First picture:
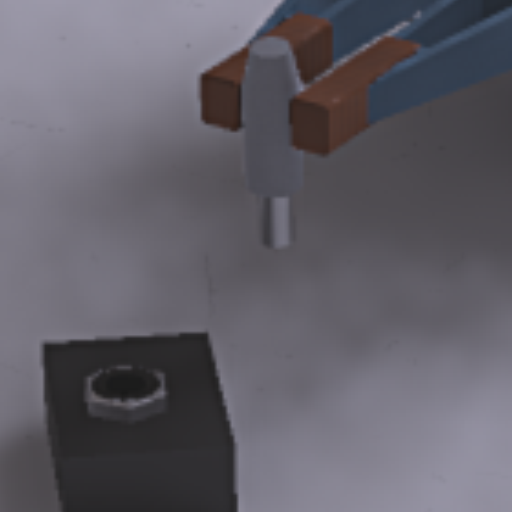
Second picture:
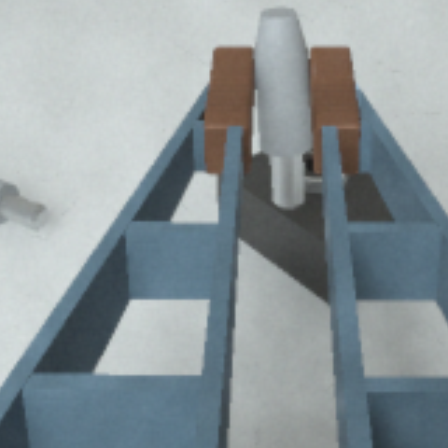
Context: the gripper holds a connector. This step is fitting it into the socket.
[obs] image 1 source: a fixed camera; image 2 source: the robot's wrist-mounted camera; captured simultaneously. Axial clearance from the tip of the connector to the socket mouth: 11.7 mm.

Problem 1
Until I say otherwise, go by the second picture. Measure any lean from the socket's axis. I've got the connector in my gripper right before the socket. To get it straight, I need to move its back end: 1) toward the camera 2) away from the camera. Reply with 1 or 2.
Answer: 1
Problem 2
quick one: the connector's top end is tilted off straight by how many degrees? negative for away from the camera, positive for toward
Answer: -6°
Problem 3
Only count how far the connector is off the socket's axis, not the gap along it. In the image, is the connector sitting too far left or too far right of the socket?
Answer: Left
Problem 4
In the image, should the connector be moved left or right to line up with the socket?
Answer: Right
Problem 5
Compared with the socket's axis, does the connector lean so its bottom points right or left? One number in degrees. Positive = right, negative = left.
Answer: +3
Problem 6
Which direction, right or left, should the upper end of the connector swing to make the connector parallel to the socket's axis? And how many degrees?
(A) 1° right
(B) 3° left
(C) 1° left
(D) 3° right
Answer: D
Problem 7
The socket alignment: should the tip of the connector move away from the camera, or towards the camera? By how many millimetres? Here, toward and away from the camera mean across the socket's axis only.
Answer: away, 32 mm
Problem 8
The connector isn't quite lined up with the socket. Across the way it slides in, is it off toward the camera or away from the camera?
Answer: toward
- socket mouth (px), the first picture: (125, 384)
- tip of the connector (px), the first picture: (276, 242)
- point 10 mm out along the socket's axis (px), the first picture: (123, 325)
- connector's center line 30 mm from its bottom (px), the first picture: (271, 73)
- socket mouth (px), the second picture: (319, 164)
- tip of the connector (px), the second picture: (289, 203)
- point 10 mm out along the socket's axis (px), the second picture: (319, 121)
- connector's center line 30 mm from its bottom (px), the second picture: (280, 39)
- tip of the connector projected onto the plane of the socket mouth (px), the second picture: (289, 259)
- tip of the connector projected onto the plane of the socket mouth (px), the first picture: (277, 310)
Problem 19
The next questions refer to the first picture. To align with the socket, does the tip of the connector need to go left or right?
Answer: left
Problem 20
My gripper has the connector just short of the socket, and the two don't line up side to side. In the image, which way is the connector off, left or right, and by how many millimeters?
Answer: Right, 23 mm
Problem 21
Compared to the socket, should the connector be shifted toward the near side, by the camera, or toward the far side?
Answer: Toward the near side, 23 mm.
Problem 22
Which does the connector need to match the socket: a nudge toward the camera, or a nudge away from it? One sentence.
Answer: It needs a nudge toward the camera.
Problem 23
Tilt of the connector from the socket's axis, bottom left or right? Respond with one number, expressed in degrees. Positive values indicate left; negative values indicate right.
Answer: -1
